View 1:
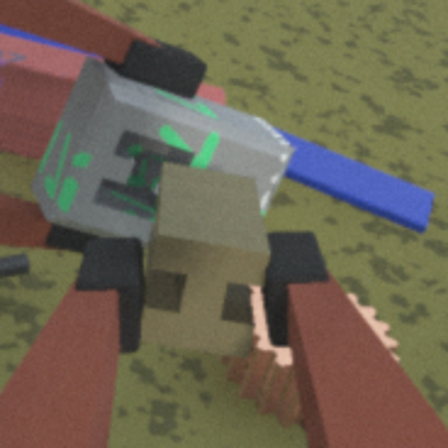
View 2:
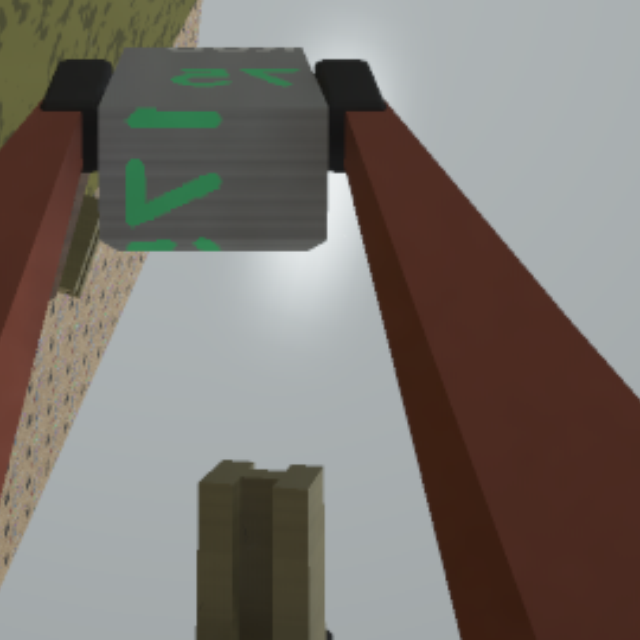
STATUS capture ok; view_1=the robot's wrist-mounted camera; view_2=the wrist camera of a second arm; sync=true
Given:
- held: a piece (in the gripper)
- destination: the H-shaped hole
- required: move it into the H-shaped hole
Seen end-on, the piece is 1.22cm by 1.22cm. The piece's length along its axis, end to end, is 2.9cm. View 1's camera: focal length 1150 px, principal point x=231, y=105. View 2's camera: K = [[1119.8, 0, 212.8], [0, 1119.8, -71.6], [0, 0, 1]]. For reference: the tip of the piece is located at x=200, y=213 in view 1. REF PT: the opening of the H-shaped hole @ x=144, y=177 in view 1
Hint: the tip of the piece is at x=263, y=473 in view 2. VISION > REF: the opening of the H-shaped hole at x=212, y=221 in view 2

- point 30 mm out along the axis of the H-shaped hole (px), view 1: x=203, y=262
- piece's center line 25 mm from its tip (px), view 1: x=203, y=282
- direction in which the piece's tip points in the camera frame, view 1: [-0.04, -0.21, 0.98]
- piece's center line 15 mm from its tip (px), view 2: x=262, y=620
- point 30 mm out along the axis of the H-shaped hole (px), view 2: x=212, y=472
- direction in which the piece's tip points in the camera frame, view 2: [0.01, -0.97, 0.25]
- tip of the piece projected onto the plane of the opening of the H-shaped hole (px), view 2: x=264, y=229
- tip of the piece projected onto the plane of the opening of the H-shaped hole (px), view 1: x=143, y=139

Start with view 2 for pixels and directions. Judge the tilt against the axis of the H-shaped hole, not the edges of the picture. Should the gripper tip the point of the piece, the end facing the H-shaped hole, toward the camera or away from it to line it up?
Toward the camera

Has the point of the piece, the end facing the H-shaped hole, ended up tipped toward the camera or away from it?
Away from it

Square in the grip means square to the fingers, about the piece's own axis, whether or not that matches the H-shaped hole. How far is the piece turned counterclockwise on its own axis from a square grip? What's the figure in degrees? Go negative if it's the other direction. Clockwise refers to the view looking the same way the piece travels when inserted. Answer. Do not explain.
-12

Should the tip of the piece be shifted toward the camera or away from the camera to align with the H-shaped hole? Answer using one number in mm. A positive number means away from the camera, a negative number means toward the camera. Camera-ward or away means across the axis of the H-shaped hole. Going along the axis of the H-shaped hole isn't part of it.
2.6

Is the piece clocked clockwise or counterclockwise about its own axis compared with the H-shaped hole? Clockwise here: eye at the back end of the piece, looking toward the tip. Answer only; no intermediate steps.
counterclockwise

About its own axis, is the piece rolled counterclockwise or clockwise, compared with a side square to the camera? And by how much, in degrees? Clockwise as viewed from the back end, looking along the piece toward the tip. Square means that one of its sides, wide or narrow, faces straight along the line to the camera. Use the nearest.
counterclockwise, 11°

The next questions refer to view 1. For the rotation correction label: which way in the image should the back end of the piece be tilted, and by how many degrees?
Right, 17°

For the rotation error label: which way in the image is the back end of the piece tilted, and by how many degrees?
Left, 17°
